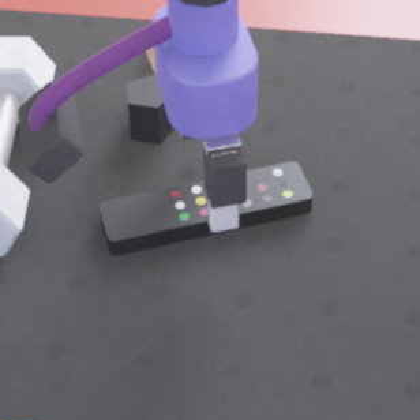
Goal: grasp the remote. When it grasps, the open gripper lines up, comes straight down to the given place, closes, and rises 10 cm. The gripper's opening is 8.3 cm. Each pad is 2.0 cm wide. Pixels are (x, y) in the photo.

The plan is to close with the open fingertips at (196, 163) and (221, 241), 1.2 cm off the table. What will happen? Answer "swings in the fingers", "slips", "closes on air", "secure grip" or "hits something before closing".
secure grip
